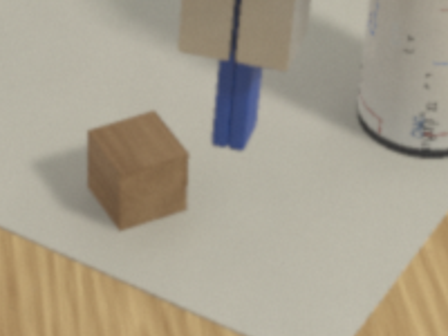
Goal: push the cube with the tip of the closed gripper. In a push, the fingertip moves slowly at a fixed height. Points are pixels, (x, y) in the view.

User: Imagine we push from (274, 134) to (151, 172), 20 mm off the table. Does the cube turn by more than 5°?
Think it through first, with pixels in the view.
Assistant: In the view, it goes mostly left.
The center of mass is at (137, 170). Projected to the push's height, it's at (137, 159).
The push's line passes below the center of mass.
Pushing left, below the center of mass, turns it clockwise.
Answer: Yes.
